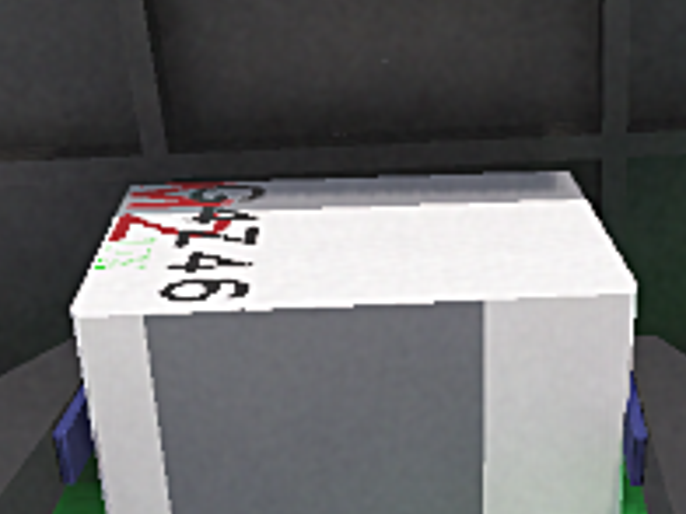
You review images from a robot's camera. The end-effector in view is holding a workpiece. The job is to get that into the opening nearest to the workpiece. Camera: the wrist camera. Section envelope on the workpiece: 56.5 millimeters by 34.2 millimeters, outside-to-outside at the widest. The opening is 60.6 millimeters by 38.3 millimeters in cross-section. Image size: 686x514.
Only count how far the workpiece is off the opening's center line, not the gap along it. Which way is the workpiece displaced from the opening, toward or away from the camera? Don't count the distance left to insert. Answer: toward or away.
toward

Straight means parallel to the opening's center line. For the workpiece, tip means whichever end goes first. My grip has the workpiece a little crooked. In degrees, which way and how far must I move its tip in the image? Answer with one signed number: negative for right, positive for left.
-4°

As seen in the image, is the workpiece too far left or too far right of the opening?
Too far left

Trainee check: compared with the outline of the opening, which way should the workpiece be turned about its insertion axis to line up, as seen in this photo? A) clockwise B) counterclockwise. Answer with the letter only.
B
